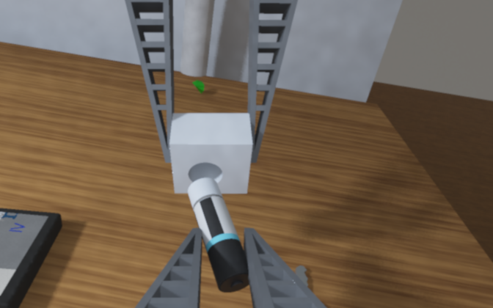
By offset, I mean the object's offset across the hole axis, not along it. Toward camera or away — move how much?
4 mm away from the camera.

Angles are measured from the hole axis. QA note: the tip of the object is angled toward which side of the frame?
Left

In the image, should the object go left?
No

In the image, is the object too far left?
Yes
